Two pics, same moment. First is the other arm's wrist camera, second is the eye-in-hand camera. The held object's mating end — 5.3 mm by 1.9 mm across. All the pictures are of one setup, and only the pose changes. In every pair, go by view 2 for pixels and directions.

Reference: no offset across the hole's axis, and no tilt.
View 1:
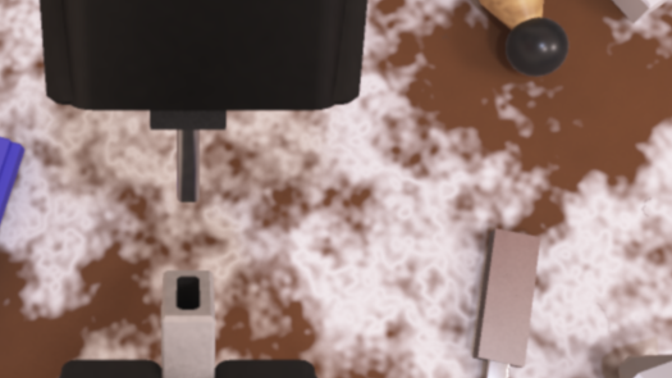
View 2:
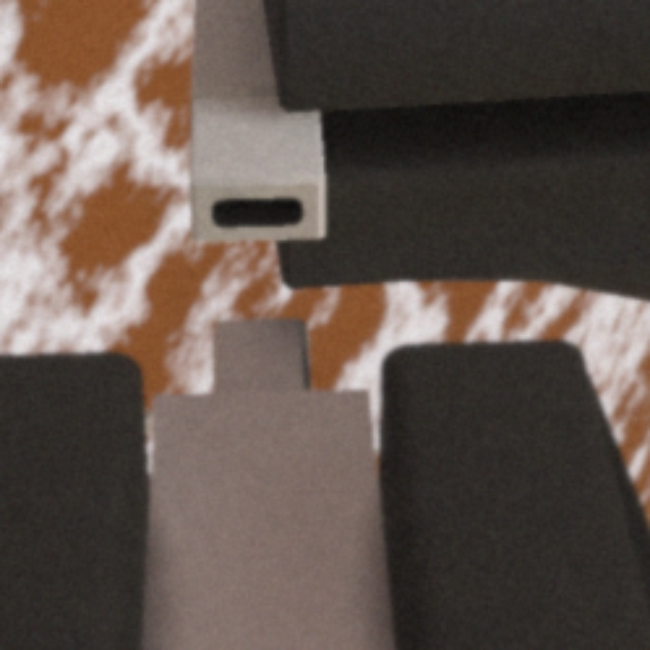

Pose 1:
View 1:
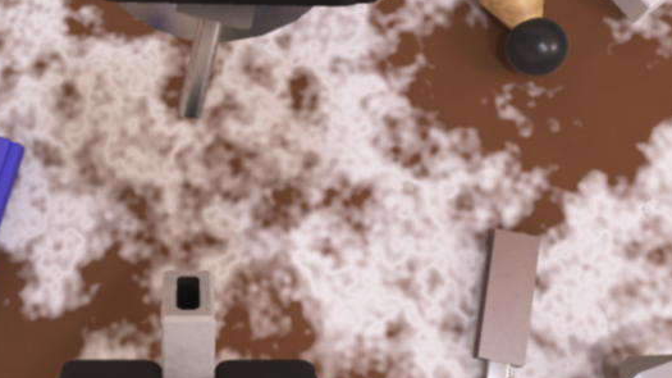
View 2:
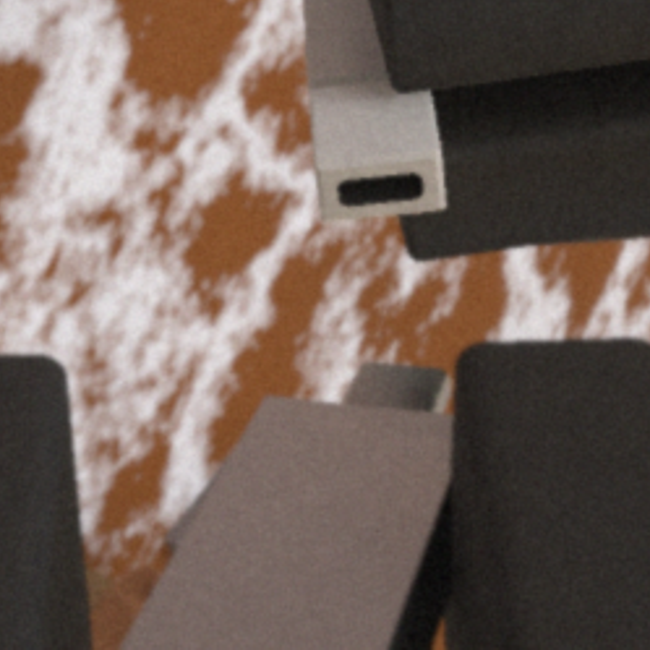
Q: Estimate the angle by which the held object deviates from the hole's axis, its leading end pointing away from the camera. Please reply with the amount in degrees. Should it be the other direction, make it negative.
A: 14
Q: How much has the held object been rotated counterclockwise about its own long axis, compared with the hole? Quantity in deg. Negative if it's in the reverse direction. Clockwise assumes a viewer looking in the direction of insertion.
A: -1
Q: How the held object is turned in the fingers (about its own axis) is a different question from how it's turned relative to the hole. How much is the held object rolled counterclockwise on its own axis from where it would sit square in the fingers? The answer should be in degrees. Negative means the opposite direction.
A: 3
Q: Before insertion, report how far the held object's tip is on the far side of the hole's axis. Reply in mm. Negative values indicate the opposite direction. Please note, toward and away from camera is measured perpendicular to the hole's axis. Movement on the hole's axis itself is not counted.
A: 0
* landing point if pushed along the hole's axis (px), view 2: (381, 189)
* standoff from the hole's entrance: 18 mm

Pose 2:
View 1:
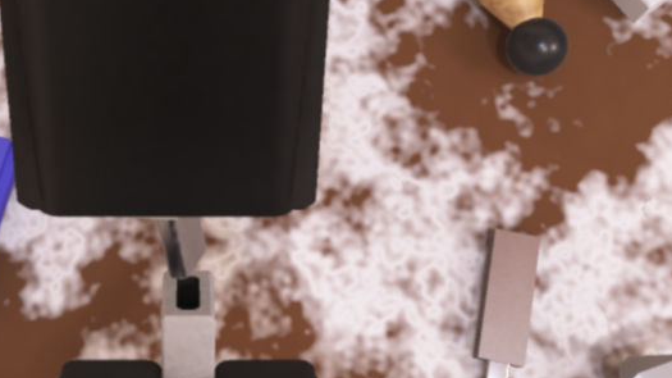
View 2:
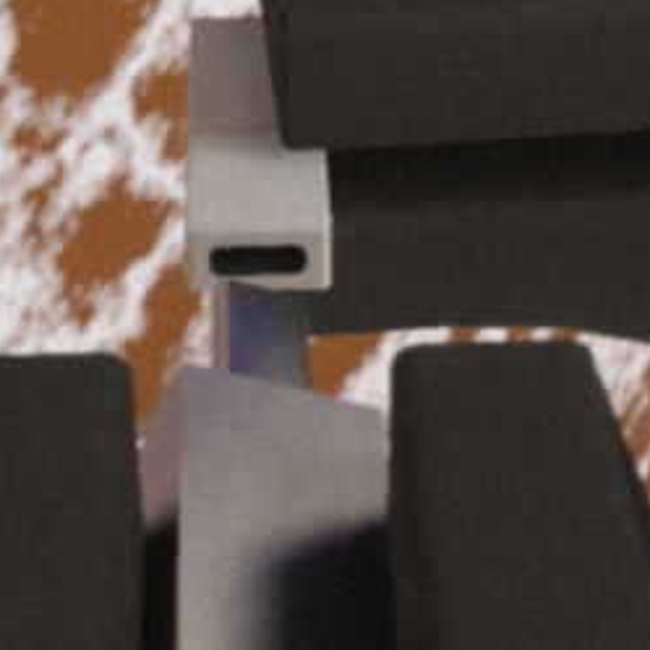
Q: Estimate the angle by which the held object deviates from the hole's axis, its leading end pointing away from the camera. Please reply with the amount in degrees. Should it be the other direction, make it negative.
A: -10
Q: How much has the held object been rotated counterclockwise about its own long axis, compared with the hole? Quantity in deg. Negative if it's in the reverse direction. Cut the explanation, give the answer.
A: -23
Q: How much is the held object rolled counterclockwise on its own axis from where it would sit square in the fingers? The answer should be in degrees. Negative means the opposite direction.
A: -23
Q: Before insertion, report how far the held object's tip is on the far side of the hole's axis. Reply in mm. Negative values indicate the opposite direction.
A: 0
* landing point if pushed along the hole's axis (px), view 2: (257, 260)
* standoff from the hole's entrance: 3 mm

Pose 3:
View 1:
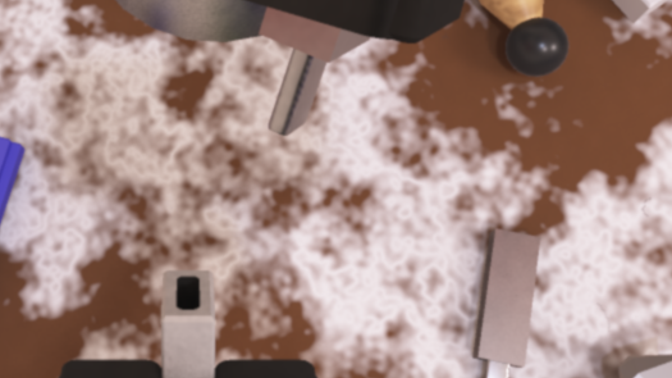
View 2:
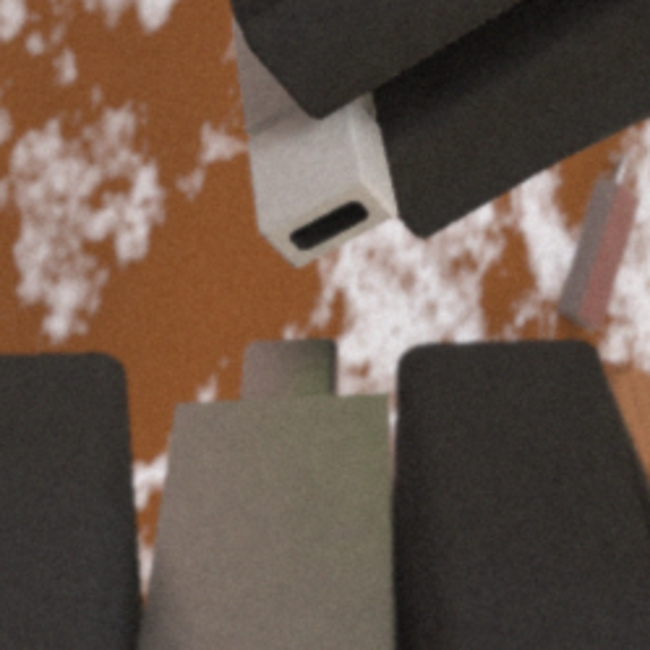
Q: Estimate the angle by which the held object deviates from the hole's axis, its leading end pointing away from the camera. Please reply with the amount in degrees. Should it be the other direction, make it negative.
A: 14
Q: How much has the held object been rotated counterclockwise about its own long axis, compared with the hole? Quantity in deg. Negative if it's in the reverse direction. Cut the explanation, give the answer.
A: -28
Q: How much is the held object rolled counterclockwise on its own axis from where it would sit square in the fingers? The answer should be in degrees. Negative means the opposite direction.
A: 4
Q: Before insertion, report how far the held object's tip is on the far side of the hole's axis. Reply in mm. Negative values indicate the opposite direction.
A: -8
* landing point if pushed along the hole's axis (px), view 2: (264, 150)
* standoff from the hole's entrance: 17 mm
